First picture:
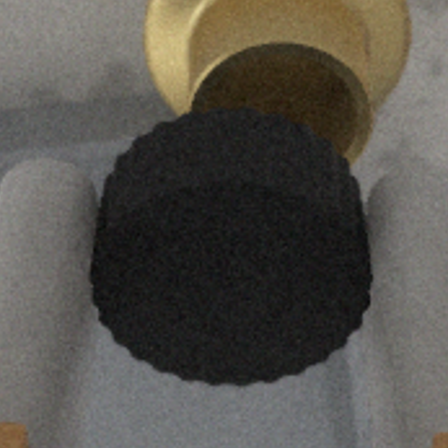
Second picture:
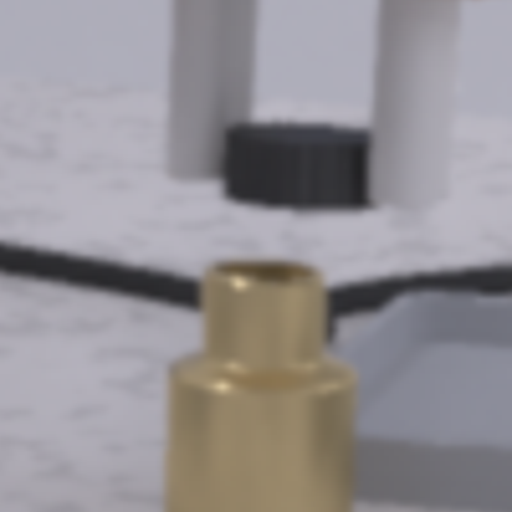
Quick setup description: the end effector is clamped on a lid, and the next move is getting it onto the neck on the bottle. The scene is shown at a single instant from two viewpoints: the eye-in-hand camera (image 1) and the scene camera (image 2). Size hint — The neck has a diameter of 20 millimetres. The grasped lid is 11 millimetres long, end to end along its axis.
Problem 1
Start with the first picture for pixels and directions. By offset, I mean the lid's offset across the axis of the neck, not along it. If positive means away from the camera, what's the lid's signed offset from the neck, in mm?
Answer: +3.3 mm

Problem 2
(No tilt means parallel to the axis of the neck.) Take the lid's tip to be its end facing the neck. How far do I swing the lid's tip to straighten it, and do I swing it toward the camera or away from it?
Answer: 2°, away from the camera

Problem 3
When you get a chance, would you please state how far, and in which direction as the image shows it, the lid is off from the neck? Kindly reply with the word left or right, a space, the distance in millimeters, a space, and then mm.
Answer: left 5.2 mm

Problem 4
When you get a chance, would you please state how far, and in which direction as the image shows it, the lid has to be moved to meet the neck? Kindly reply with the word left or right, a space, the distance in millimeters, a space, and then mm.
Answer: right 5.2 mm

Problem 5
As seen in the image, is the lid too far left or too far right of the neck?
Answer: Too far left
